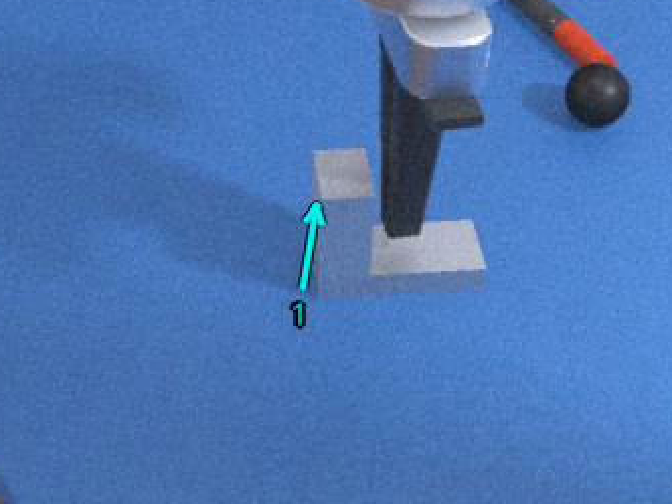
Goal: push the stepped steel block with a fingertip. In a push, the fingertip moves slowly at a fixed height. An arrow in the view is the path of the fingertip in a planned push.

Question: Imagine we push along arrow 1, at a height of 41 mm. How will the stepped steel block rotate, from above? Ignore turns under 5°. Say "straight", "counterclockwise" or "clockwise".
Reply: clockwise
